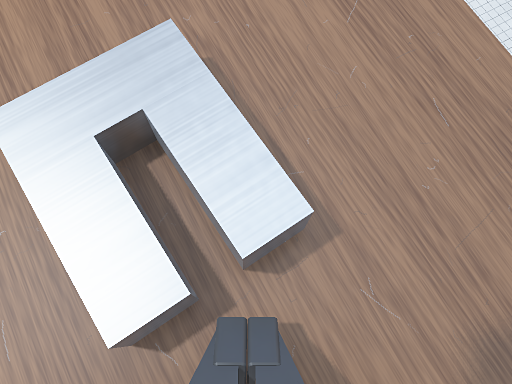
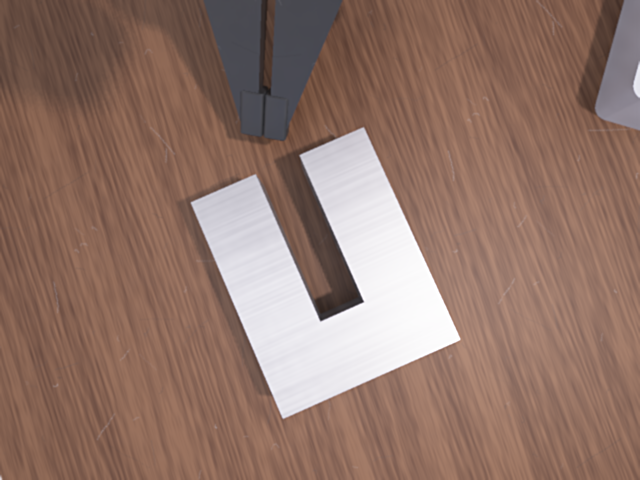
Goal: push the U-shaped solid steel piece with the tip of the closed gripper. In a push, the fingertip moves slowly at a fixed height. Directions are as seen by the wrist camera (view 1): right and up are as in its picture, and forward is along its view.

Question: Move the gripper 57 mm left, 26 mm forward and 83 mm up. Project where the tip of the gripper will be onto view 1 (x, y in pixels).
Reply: [99, 89]

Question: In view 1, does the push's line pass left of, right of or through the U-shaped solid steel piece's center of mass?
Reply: Through it

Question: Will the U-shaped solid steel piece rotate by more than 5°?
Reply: No
